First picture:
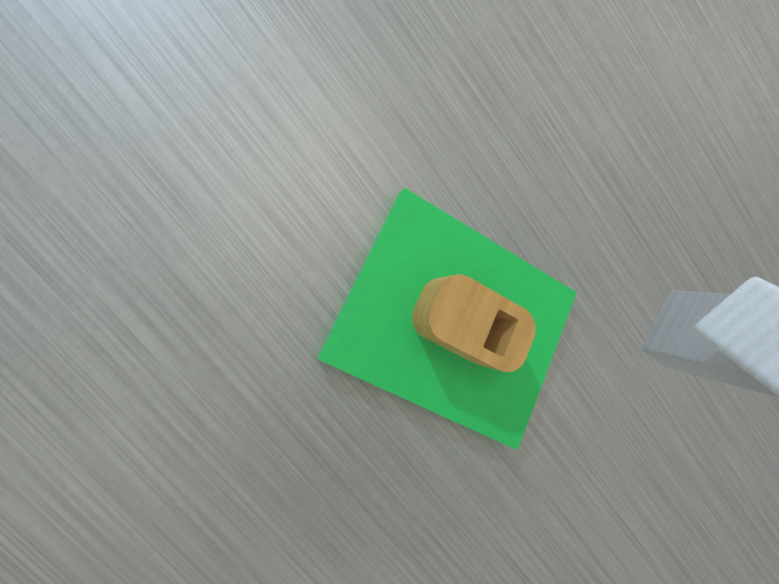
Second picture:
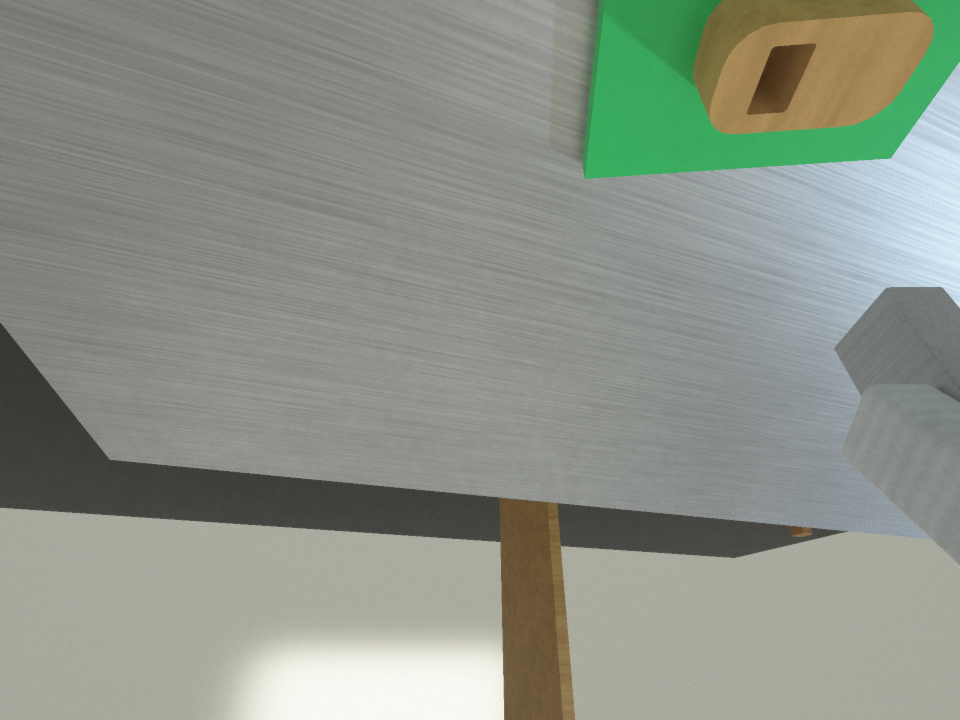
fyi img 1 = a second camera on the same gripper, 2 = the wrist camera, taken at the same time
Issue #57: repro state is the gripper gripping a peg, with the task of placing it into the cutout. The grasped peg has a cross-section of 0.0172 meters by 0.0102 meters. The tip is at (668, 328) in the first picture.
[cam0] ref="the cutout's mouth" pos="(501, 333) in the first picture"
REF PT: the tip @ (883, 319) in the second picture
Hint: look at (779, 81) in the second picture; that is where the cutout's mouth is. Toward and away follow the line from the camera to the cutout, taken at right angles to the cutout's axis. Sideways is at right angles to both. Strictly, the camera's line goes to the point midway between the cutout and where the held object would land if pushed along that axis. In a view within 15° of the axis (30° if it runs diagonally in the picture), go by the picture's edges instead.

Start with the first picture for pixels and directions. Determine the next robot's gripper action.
Swing the peg's back end 6 degrees up in the image and 3 degrees away from the camera, pivoting on its tip. Roll it 4 degrees counterclockwise, as seen from its back end. Shift the peg 5 mm down in the image and 3 mm toward the camera. Then slide it straight in.
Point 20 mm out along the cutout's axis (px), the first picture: (531, 336)
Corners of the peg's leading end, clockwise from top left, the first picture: (670, 288), (696, 309), (666, 368), (639, 348)
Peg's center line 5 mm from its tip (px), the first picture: (687, 332)
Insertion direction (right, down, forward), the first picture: [-0.30, 0.06, 0.95]
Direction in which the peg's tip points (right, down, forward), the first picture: [-0.25, -0.05, 0.97]
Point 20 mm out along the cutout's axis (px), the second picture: (807, 128)
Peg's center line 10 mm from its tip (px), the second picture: (912, 361)
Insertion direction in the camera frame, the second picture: [-0.01, -0.85, 0.53]
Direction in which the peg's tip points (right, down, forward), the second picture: [0.00, -0.78, 0.63]
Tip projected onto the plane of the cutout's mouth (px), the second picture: (766, 103)
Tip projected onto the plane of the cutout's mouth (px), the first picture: (507, 321)
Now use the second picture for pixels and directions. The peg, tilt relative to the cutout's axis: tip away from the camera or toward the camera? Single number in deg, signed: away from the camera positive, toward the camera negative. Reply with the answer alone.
5
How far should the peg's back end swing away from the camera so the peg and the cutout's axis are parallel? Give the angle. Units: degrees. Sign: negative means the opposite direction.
5
